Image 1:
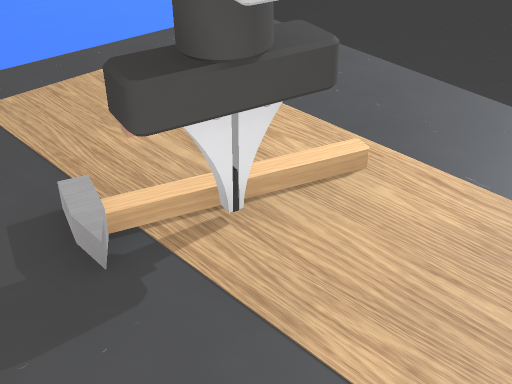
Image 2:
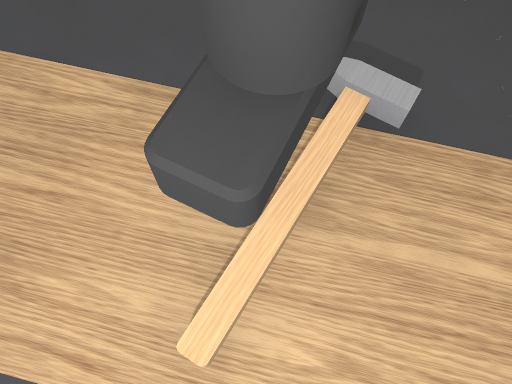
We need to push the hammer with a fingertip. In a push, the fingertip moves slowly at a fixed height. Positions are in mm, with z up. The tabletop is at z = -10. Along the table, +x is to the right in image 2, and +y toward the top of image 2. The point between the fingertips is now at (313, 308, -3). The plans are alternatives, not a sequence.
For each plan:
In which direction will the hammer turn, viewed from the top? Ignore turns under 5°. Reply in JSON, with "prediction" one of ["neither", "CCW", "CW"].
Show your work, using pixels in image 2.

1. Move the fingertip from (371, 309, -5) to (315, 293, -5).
Center of mass: (356, 103)
Path: (353, 168) to (267, 190)
Looking along the push, its line passes 44 mm left of the center of mass.
Pushing on the left turns it clockwise.
Answer: {"prediction": "CW"}

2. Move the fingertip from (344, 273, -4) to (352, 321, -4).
Center of mass: (356, 103)
Path: (315, 220) to (322, 152)
Looking along the push, its line passes 19 mm left of the center of mass.
Pushing on the left turns it clockwise.
Answer: {"prediction": "CW"}

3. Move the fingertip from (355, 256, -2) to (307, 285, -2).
Center of mass: (356, 103)
Path: (335, 246) to (255, 200)
Looking along the push, its line passes 98 mm left of the center of mass.
Pushing on the left turns it clockwise.
Answer: {"prediction": "CW"}

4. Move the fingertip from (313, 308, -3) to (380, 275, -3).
Center of mass: (356, 103)
Path: (264, 169) to (373, 217)
Looking along the push, its line passes 73 mm right of the center of mass.
Pushing on the right turns it counterclockwise.
Answer: {"prediction": "CCW"}

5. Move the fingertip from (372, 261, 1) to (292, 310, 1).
Center of mass: (356, 103)
Path: (363, 236) to (231, 162)
Looking along the push, its line passes 84 mm left of the center of mass.
Pushing on the left turns it clockwise.
Answer: {"prediction": "CW"}
